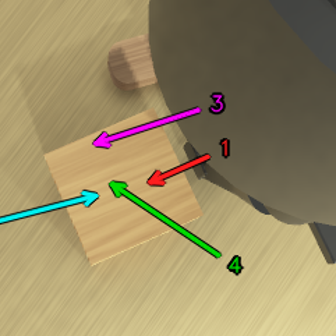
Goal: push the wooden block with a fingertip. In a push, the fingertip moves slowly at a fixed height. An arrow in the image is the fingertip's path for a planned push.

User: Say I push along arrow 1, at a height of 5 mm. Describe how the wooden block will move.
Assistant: It slides along with almost no turn.
